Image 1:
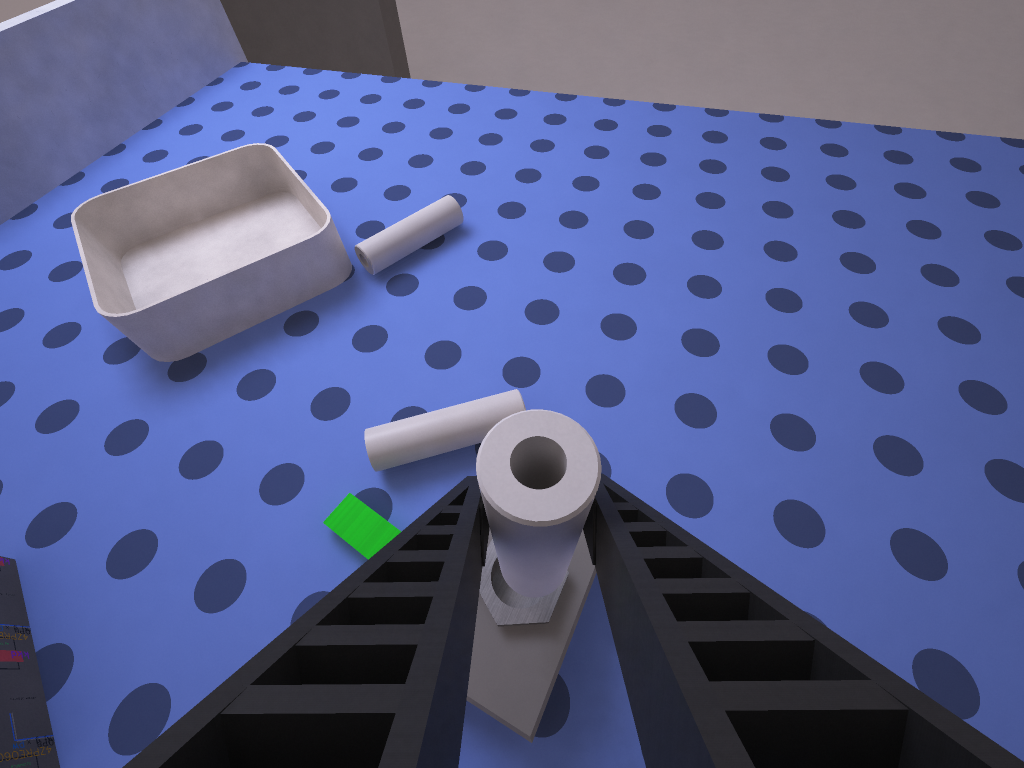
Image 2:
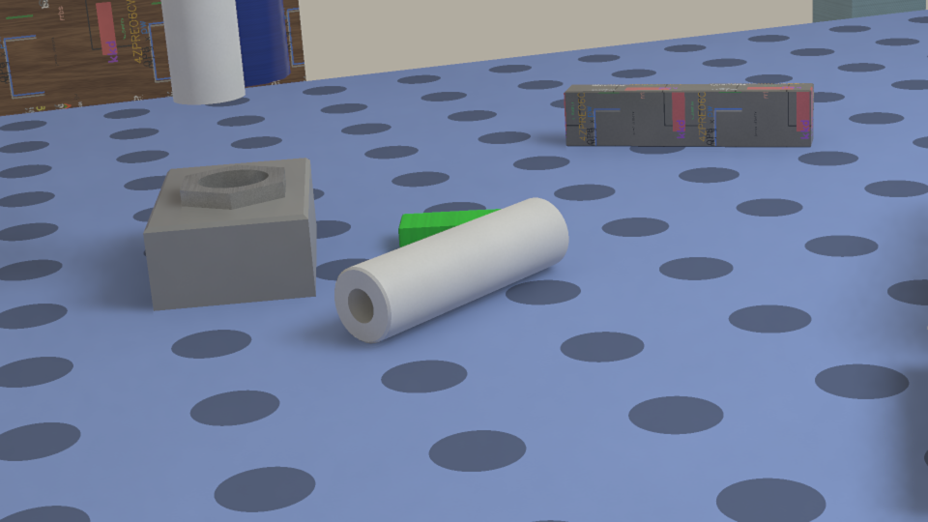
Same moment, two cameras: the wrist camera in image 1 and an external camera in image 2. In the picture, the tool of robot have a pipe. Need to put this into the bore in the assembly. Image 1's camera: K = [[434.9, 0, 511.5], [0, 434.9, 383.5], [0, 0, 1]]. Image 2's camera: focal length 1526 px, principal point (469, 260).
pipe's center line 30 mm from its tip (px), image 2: (199, 13)
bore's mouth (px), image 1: (520, 575)
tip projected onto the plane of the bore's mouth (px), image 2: (219, 181)
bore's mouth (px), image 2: (233, 178)
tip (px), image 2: (209, 97)
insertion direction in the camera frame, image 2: [0.06, 0.95, 0.30]
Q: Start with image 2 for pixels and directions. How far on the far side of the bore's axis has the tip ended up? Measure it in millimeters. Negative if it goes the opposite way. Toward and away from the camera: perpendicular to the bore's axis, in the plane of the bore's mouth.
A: -2
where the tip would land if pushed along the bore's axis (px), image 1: (532, 576)
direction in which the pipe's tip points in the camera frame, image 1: [0.03, 0.56, 0.83]
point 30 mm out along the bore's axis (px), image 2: (224, 98)
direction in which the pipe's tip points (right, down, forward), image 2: [0.06, 0.95, 0.30]
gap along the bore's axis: 31 mm
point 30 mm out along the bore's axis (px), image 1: (519, 560)
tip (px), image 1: (533, 560)
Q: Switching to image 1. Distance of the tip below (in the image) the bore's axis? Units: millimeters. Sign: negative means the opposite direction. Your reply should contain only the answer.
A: 0
